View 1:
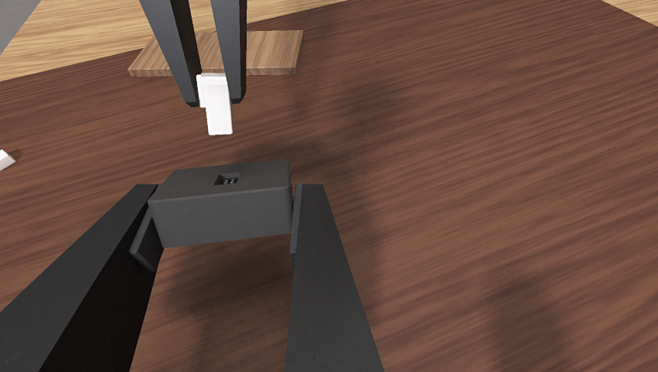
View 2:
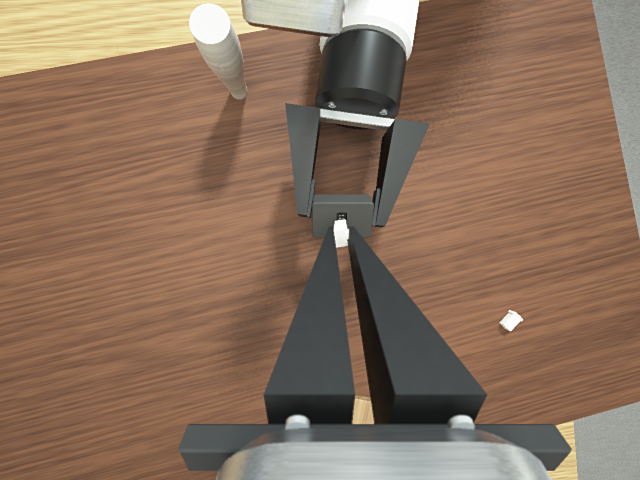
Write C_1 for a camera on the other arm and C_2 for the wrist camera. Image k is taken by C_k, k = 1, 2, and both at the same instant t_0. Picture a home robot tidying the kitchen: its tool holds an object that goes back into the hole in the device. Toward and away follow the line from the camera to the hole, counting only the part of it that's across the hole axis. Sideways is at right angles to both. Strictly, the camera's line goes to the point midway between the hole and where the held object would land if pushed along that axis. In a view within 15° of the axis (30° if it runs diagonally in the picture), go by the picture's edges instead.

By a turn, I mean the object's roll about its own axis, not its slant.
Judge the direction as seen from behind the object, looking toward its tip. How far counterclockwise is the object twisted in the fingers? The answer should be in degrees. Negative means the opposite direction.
13.4
